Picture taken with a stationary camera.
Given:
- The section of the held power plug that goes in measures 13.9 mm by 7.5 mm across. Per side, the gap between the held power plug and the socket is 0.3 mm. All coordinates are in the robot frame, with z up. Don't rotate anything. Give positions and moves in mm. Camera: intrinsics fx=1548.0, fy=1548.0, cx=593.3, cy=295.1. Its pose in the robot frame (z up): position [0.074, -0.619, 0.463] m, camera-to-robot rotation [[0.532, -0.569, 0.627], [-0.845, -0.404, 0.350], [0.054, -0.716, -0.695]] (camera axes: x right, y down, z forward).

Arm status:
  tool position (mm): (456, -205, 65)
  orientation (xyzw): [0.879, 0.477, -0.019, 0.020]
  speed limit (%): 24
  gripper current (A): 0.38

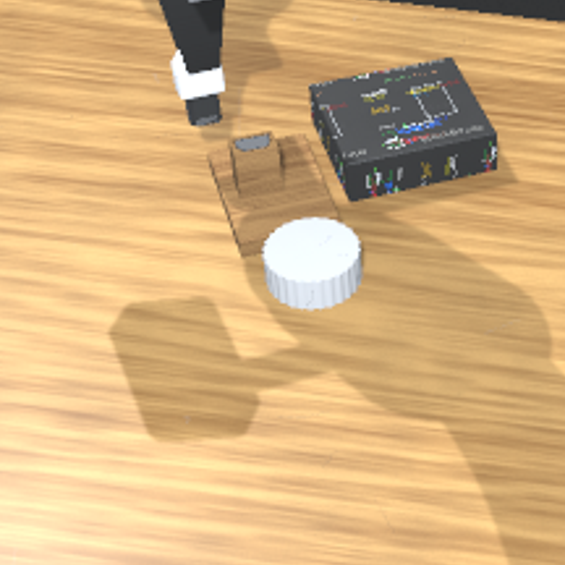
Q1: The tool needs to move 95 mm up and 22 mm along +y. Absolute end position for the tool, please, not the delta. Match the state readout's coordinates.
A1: (456, -183, 160)
